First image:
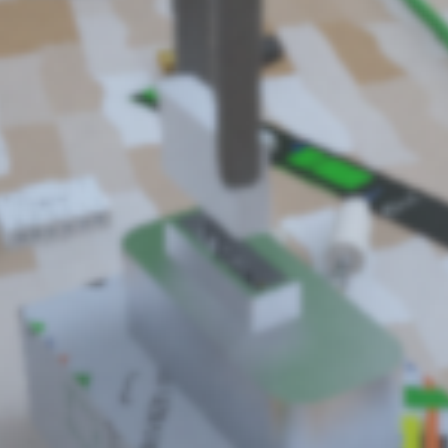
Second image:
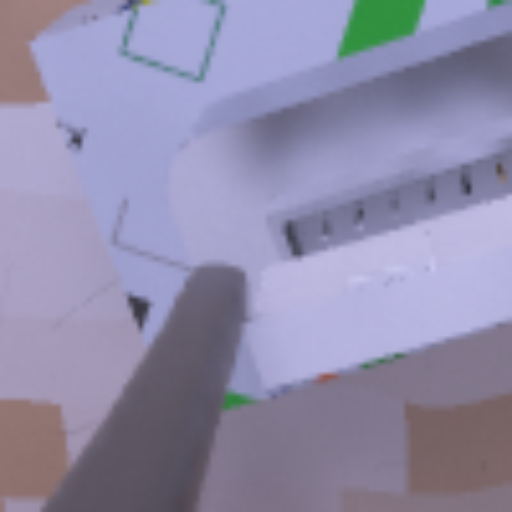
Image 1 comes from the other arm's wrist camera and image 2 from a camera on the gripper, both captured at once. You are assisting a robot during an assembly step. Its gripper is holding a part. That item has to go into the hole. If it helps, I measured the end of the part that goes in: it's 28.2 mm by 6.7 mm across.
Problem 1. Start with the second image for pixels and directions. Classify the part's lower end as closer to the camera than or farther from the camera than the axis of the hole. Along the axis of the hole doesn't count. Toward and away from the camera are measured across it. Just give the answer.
Farther
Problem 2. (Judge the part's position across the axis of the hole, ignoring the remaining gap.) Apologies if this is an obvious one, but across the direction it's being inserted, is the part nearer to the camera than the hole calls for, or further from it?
further
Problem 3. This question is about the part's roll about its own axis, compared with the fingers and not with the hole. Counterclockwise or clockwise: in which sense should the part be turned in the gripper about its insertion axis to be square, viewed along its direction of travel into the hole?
Clockwise
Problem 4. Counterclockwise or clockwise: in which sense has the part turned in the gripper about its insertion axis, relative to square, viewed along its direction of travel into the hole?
Counterclockwise
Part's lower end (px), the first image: (214, 199)
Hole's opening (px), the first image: (230, 248)
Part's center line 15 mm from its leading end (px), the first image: (211, 123)
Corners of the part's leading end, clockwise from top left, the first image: (161, 172), (193, 162), (272, 230), (237, 241)
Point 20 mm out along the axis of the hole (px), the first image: (227, 149)
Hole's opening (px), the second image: (413, 213)
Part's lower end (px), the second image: (401, 258)
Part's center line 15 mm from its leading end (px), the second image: (402, 306)
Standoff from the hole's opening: 9.6 mm
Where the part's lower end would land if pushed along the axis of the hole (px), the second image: (401, 232)
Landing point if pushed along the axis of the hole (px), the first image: (216, 246)
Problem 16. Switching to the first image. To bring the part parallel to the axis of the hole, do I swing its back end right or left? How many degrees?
0°
